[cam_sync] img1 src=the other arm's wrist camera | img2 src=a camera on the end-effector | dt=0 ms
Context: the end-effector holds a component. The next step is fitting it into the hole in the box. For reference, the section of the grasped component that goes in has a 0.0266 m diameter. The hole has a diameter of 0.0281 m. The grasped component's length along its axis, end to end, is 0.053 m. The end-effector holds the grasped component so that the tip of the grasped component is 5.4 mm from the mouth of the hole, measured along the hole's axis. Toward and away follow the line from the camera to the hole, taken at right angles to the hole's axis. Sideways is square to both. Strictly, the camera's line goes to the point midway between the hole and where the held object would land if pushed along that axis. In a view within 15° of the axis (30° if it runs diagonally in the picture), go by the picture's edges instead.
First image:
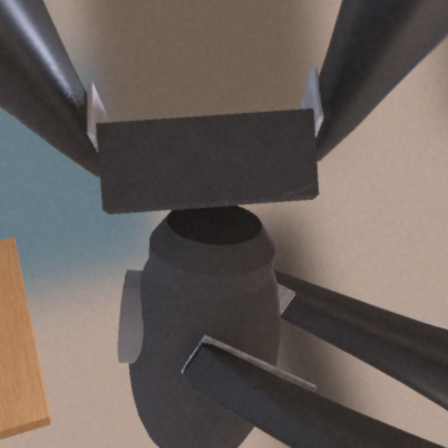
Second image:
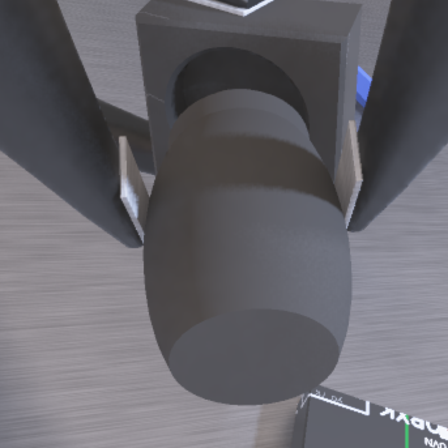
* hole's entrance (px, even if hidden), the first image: [211, 197]
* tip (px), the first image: [214, 221]
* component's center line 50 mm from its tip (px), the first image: [197, 410]
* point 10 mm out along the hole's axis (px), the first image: [214, 245]
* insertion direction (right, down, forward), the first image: [-0.07, -1.00, -0.05]
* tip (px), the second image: [237, 131]
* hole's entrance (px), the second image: [235, 117]
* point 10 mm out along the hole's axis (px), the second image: [219, 144]
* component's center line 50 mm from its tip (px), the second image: [253, 346]
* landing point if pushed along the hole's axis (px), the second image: [245, 117]
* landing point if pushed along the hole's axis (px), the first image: [212, 195]
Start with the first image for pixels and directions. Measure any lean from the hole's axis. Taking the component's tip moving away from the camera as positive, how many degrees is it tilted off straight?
-19°
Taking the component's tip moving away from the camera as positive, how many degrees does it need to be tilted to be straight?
19°
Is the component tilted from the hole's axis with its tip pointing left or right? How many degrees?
right, 8°
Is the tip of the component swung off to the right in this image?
Yes.
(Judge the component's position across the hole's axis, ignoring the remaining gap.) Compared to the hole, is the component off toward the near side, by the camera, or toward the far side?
Toward the far side, 2 mm.
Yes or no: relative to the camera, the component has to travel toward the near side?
Yes
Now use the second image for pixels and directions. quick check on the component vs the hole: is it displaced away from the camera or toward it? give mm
toward the camera, 1 mm
